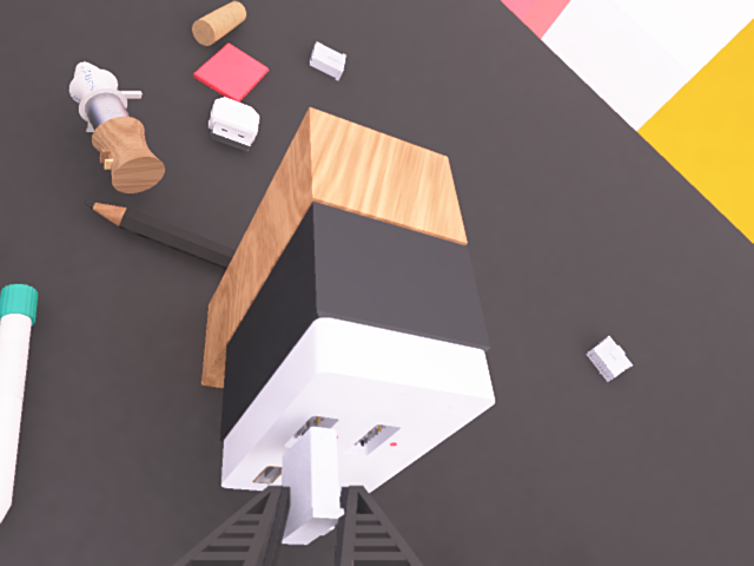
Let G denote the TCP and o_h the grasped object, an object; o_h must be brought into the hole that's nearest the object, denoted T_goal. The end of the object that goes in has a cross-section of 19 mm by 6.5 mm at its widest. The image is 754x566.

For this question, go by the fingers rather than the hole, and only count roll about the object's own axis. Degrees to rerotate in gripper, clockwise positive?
-28°

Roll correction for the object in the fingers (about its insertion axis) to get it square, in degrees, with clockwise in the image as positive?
-28°

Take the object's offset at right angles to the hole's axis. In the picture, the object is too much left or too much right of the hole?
Too much left

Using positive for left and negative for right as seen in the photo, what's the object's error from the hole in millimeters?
+0.6 mm

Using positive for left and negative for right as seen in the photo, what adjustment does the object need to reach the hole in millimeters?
-0.6 mm

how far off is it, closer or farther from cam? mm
closer, 1.7 mm

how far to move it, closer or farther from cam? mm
farther, 1.7 mm
